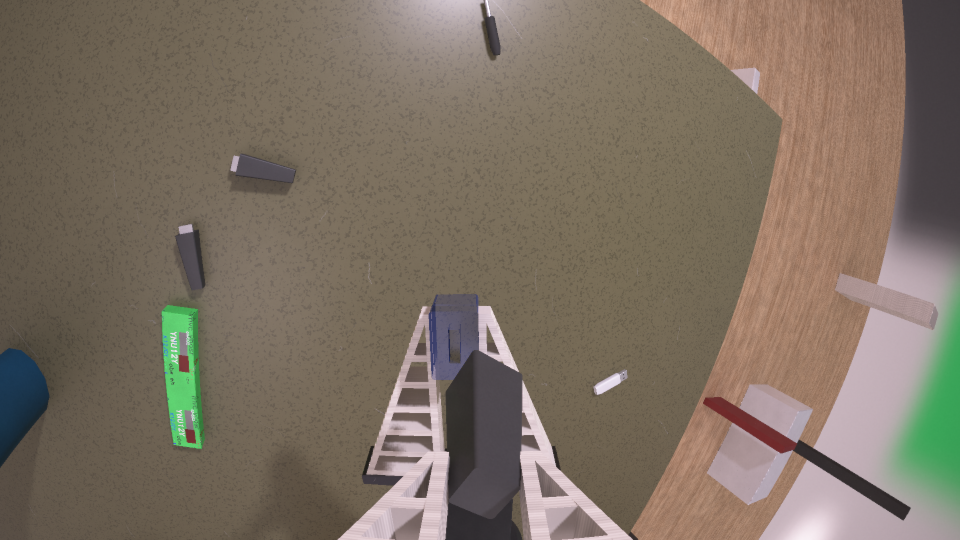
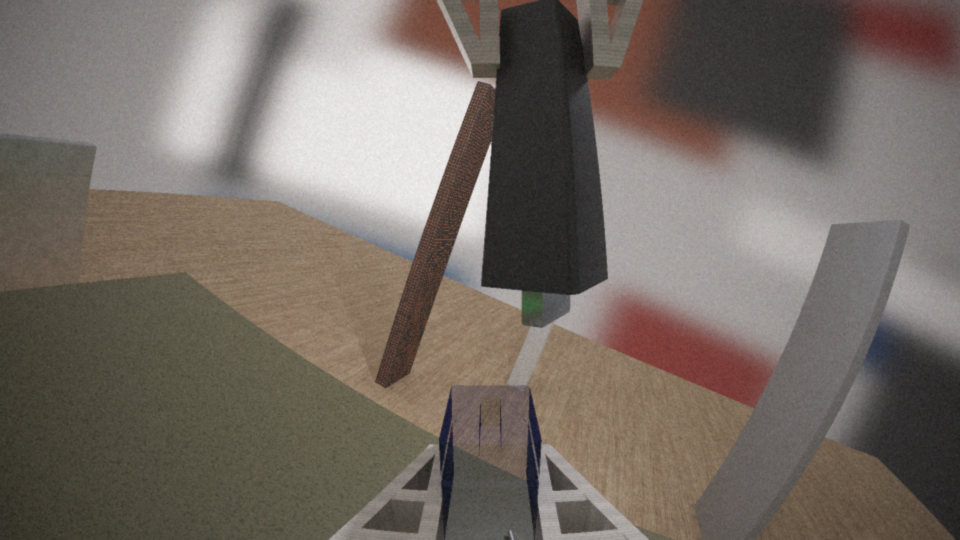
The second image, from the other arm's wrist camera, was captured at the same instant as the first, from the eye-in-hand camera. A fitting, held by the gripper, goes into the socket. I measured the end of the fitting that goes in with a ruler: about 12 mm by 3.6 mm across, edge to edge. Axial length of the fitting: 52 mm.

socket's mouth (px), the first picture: (454, 346)
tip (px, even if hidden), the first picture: (483, 375)
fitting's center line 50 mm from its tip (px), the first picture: (484, 488)
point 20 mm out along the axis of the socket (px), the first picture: (451, 372)
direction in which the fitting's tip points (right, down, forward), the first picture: [0.01, -0.22, 0.98]
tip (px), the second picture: (547, 318)
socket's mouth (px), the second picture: (490, 410)
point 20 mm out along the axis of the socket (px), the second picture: (490, 304)
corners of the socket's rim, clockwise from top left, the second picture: (480, 397), (500, 397), (501, 426), (479, 425)
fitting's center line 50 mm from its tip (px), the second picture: (541, 25)
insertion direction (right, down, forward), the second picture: [0.00, 0.99, 0.12]
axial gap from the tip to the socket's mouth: 18.0 mm
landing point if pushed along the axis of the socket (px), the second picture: (543, 415)
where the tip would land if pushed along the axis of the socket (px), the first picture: (482, 352)
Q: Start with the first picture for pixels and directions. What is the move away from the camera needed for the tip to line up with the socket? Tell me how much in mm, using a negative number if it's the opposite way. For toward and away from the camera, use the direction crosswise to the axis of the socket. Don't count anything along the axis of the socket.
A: -1.7
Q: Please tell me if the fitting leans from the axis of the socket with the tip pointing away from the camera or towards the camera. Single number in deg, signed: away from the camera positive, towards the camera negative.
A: -1
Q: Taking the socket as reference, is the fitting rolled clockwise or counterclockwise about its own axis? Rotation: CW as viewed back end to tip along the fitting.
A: clockwise
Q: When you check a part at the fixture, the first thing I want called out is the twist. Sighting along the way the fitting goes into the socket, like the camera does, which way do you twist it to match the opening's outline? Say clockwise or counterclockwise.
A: counterclockwise
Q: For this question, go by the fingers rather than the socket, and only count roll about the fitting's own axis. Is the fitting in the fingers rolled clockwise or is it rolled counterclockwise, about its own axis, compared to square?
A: clockwise
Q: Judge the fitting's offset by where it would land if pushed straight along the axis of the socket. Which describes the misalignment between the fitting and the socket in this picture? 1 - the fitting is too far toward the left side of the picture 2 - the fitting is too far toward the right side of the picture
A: 2
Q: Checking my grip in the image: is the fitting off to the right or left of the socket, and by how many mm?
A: Right, 9.6 mm
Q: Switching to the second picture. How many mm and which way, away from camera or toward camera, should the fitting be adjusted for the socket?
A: 1.6 mm away from the camera.
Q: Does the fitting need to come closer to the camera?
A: No.
